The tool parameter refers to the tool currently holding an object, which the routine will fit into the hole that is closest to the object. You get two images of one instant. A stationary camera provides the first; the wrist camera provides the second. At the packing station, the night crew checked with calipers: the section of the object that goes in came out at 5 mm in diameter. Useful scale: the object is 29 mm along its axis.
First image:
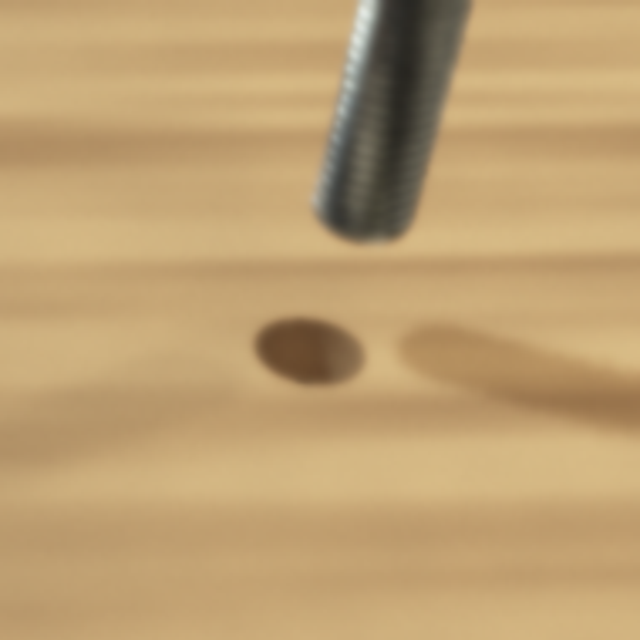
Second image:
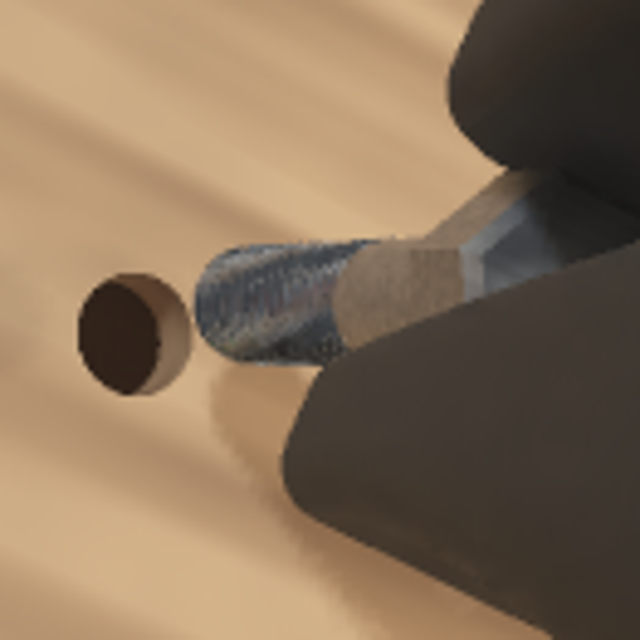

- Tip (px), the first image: (362, 214)
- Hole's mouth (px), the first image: (309, 351)
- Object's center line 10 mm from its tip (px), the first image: (405, 46)
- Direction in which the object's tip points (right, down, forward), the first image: [-0.06, 0.66, 0.75]
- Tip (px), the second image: (245, 305)
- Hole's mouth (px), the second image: (135, 334)
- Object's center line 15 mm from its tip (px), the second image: (395, 304)
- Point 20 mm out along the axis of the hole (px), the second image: (335, 293)
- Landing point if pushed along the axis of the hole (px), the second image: (182, 318)
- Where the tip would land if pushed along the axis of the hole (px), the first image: (337, 330)

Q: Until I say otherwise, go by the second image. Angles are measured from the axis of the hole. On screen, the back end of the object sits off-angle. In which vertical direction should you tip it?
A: Up

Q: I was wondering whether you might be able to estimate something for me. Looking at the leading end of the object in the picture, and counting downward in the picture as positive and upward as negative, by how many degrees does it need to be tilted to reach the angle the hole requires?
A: +4°

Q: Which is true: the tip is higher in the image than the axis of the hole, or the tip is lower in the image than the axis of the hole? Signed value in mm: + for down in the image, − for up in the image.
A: -0.3

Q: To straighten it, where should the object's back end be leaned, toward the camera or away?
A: It should be leaned away from the camera.

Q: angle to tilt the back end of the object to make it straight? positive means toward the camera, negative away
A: -3°

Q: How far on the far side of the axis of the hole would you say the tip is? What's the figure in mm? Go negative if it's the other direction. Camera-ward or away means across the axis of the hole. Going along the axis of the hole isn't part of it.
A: 2.3

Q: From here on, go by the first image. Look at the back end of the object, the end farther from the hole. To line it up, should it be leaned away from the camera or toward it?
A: Away
